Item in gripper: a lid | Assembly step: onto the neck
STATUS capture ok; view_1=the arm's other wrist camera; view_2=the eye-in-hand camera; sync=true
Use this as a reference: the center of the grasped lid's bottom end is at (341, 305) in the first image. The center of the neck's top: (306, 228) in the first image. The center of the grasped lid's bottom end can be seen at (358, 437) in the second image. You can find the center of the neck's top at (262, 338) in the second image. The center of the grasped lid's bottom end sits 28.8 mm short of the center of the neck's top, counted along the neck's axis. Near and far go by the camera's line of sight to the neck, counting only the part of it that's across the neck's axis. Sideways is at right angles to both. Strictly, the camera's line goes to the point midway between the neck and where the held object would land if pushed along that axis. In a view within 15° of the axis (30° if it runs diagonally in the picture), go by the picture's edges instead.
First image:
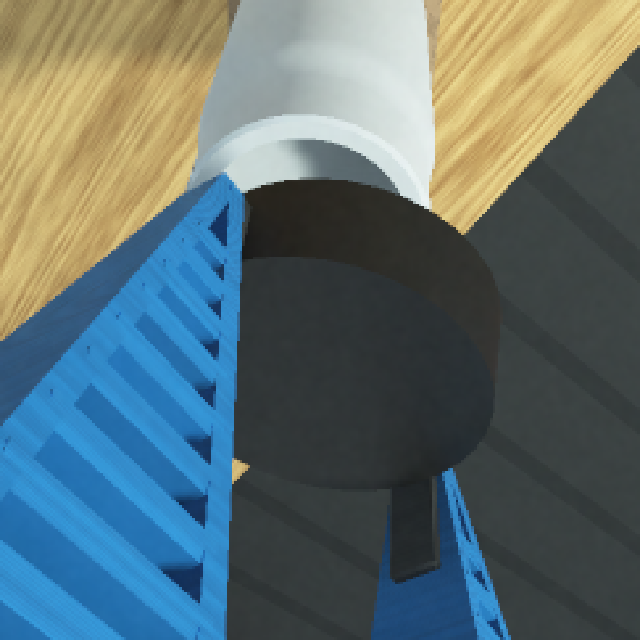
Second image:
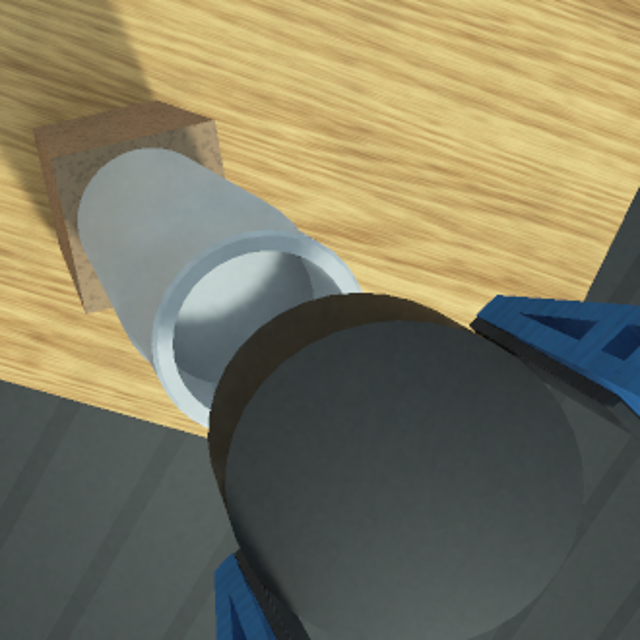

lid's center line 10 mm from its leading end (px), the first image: (329, 349)
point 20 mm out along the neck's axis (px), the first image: (298, 292)
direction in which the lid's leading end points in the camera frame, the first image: [0.15, -0.65, 0.74]
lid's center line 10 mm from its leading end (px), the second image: (380, 464)
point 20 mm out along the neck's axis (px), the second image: (303, 381)
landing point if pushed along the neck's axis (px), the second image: (289, 365)
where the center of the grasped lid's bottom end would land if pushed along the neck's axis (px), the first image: (347, 210)

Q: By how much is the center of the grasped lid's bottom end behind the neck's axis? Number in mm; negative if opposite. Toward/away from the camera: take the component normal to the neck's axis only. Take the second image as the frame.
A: 9

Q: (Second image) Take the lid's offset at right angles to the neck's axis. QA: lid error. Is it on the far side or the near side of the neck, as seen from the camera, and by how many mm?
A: Far side, 9 mm

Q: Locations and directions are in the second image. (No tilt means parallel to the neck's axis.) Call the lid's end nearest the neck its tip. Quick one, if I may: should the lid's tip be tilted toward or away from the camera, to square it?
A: Toward

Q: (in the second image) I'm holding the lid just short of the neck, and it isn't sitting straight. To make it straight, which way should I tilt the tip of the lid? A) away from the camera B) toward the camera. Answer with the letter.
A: B

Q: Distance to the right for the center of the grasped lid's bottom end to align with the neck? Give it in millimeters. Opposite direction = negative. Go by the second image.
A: 0

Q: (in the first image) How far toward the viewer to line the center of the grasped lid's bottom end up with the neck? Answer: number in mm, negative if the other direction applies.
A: -5

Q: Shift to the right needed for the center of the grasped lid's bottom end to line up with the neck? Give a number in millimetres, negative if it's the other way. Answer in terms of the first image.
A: -7

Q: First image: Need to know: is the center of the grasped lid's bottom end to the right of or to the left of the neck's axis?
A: right
